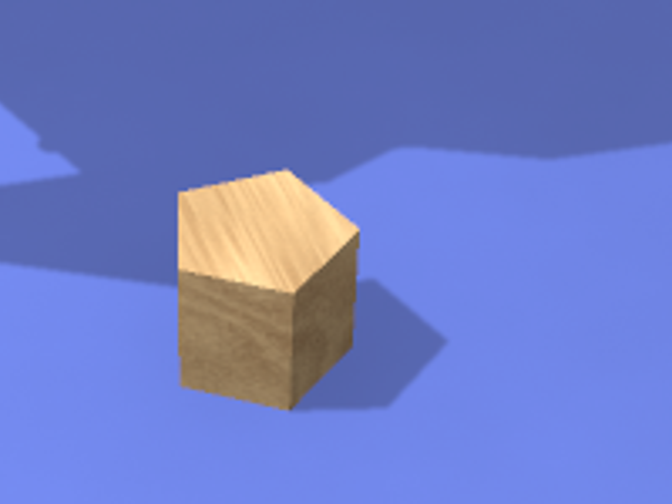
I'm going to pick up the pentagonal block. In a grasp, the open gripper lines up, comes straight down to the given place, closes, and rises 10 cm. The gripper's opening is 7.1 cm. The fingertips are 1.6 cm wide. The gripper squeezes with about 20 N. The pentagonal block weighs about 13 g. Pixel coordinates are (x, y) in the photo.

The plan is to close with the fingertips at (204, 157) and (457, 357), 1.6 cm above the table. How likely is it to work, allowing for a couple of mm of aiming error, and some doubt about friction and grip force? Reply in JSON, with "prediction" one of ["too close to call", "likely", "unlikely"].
{"prediction": "likely"}
